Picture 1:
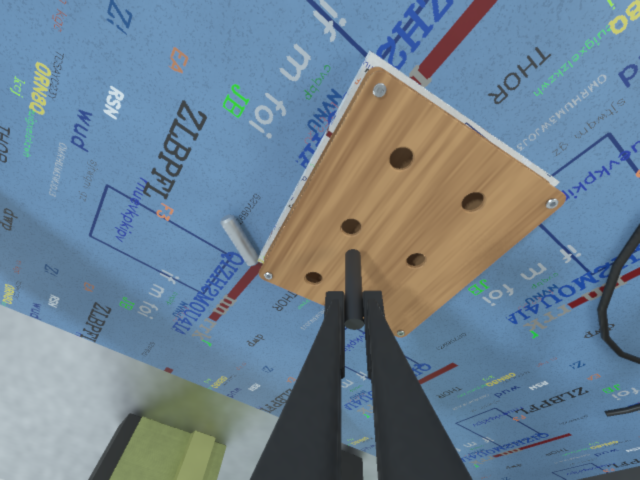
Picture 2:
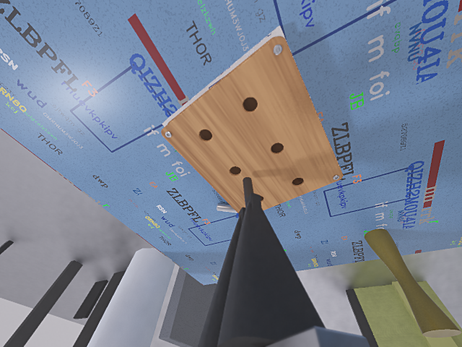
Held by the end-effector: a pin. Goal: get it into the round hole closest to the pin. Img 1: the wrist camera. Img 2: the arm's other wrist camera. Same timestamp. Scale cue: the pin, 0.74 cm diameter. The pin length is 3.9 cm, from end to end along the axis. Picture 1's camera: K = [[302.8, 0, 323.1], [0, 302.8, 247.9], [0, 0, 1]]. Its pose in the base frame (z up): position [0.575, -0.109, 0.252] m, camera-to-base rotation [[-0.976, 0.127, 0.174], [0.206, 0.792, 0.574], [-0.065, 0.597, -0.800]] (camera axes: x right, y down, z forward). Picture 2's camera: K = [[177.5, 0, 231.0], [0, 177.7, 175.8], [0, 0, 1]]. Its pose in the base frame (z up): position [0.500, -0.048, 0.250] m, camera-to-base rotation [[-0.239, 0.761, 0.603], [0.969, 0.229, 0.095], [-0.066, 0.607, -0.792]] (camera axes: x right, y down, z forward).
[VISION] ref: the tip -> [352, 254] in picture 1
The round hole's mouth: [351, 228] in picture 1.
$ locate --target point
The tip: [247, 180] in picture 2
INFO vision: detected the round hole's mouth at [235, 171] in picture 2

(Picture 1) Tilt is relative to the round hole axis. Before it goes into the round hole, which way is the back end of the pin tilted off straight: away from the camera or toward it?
The back end is tilted 6° away from the camera.
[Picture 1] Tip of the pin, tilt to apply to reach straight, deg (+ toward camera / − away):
-6°
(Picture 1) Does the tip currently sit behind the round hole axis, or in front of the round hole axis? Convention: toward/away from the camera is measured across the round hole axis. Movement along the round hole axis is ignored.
behind
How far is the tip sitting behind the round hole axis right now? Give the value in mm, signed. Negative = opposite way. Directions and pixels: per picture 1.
10.4
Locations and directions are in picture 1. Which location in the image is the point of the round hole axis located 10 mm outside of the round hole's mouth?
[351, 240]
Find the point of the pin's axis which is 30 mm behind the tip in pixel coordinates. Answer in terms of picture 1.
[353, 306]
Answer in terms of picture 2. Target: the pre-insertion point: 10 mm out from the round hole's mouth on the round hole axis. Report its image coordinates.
[234, 178]
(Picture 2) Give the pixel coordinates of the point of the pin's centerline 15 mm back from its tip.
[249, 193]
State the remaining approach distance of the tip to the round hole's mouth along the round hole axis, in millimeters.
7.2 mm
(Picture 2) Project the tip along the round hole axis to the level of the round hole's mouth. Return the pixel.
[247, 175]
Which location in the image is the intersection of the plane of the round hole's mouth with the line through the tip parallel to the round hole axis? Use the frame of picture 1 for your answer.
[352, 245]
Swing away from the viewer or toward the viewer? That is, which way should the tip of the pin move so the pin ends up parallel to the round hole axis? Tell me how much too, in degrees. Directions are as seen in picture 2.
away, 2°
